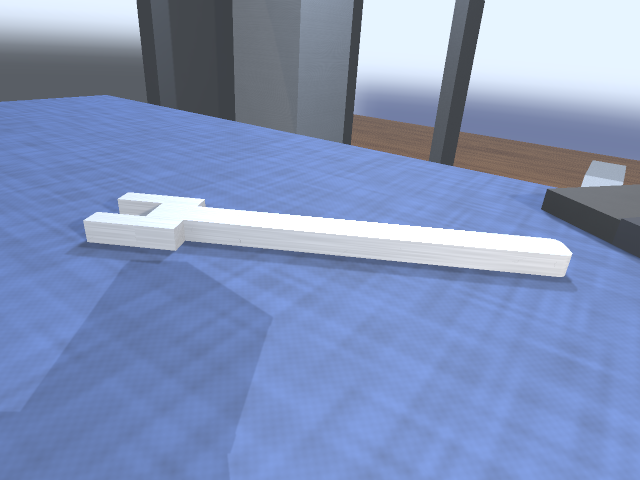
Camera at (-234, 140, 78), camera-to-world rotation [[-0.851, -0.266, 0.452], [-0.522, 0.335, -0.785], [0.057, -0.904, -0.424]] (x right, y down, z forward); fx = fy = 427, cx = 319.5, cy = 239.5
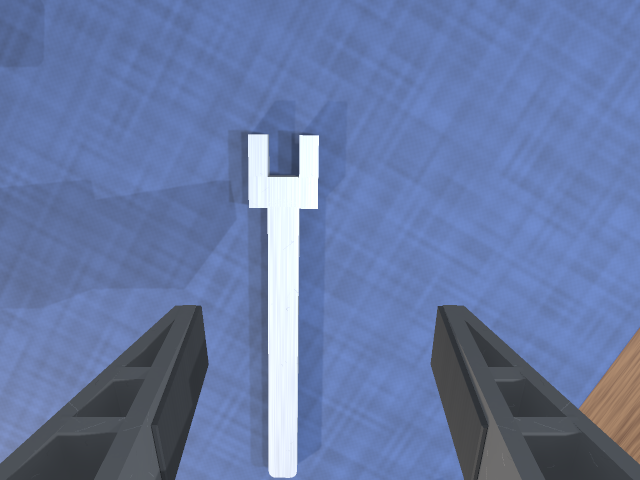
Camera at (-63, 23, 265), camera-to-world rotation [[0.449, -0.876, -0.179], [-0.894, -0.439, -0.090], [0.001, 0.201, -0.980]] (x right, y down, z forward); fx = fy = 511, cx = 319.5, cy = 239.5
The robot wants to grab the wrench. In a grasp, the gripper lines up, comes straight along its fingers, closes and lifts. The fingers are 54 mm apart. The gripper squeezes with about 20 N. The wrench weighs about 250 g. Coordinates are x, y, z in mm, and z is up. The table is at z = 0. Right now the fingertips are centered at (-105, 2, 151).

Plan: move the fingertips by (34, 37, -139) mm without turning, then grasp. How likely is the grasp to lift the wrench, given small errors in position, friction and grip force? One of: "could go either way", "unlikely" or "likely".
could go either way

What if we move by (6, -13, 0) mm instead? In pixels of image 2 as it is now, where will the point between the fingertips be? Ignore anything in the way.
(380, 339)

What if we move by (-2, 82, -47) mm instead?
(84, 172)

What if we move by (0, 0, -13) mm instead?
(319, 316)

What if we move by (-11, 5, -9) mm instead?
(283, 350)
